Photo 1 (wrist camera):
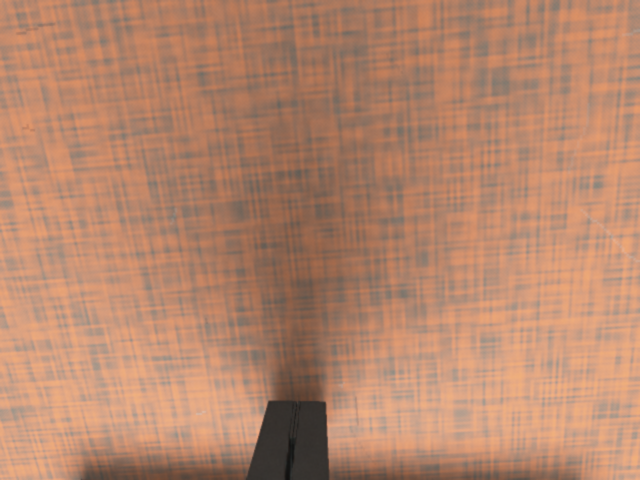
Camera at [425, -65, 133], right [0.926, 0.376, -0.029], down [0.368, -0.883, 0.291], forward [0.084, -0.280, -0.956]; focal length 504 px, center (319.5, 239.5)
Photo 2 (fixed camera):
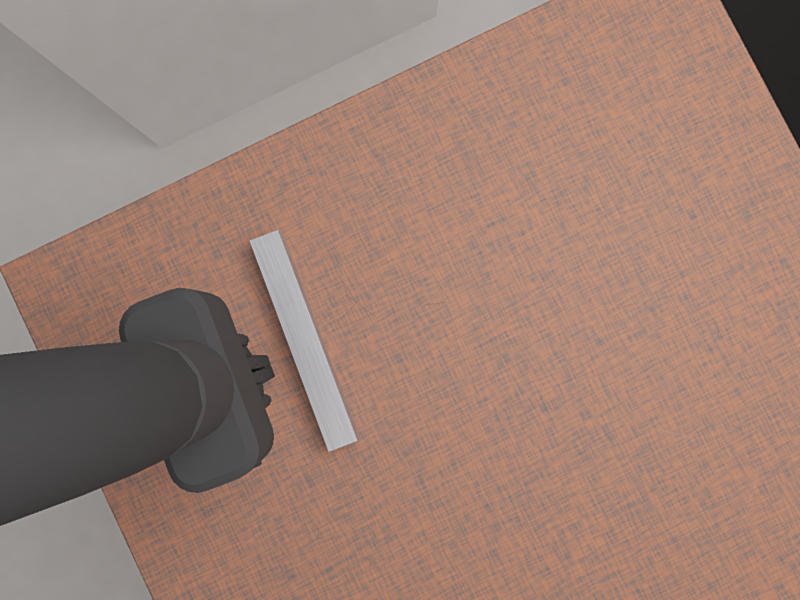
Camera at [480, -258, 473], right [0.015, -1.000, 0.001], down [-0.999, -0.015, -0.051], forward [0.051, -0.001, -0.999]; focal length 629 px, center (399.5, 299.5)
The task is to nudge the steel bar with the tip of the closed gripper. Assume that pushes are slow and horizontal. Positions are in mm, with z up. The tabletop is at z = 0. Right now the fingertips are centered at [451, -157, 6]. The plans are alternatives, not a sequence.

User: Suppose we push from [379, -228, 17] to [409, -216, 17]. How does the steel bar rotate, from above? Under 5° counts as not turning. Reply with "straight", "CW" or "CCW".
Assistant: straight

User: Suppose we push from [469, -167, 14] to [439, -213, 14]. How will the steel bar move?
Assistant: It slides, and turns counterclockwise by about 15° (seen from above).

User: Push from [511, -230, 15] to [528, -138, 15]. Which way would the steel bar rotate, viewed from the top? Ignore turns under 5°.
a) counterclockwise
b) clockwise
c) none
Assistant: a

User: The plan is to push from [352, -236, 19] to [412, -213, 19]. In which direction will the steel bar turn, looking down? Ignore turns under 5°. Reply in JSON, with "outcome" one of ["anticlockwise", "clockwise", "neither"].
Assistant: {"outcome": "neither"}

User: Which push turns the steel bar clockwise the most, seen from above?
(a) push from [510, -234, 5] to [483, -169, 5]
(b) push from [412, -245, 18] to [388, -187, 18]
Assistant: (b)

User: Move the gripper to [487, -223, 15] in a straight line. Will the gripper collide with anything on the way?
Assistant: Yes.

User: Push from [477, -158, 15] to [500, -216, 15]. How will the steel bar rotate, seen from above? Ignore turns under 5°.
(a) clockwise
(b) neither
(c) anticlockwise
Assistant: a

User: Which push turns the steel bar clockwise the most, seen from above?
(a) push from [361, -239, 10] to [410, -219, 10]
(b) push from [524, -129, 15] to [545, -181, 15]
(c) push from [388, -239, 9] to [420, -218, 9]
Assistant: (b)
